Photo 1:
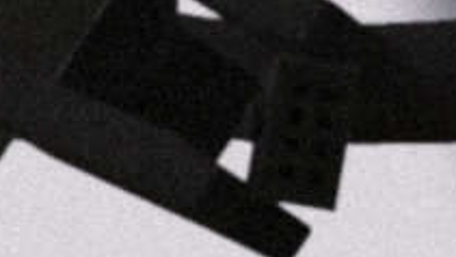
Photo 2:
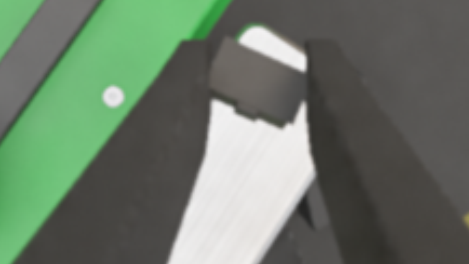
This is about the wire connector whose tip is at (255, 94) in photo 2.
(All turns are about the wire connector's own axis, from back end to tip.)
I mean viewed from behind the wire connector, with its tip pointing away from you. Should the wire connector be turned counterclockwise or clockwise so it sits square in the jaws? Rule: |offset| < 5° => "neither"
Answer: Counterclockwise

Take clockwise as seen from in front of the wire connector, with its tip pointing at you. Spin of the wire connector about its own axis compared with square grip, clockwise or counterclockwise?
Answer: Counterclockwise

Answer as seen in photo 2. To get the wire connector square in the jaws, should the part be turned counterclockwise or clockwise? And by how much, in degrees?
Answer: Counterclockwise, 23.7°

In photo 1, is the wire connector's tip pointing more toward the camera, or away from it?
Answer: Toward

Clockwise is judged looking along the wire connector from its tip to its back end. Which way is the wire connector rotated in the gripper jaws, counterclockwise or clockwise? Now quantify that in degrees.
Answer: Counterclockwise, 23.7°
